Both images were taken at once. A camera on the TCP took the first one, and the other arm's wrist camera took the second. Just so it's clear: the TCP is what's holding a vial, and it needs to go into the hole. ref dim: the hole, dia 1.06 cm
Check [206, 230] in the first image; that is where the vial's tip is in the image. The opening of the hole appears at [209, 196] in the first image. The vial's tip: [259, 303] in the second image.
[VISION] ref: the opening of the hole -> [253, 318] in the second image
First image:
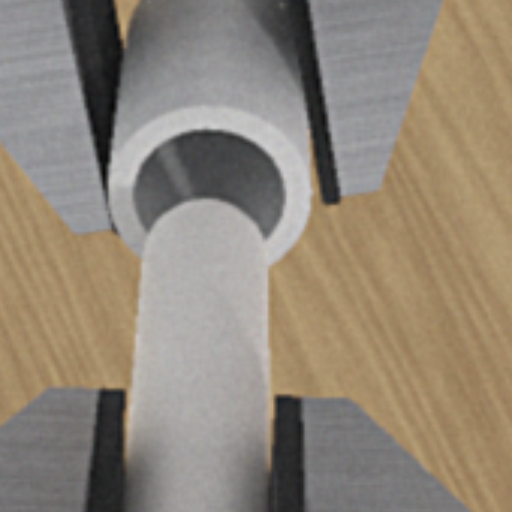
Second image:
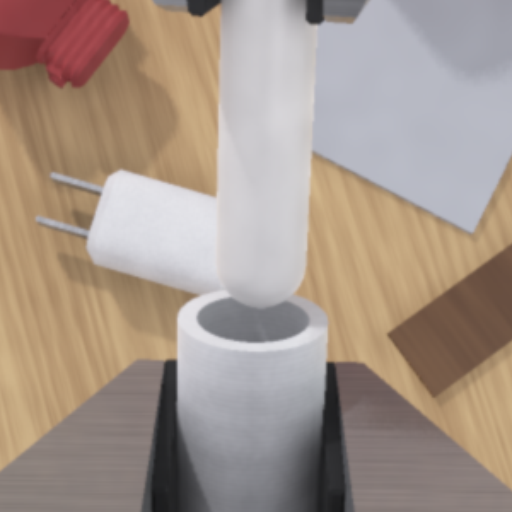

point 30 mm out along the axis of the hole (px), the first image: [199, 456]
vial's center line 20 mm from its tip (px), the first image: [200, 396]
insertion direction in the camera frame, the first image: [0.04, -0.48, 0.88]
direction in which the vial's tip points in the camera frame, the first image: [0.04, -0.48, 0.88]
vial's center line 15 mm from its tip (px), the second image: [264, 152]
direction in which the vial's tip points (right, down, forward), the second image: [-0.03, 0.94, 0.34]
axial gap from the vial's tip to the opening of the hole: 0 mm
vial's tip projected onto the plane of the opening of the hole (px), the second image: [259, 307]
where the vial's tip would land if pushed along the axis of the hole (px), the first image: [206, 226]
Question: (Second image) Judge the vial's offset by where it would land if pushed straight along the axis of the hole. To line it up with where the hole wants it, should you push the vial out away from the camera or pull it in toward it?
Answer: Pull in
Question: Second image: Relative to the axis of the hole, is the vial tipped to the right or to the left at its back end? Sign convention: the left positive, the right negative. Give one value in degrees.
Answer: 0.0
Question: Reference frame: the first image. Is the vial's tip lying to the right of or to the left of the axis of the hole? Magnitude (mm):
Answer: 0 mm
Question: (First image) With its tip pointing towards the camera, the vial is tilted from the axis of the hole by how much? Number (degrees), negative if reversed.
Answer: 0.0
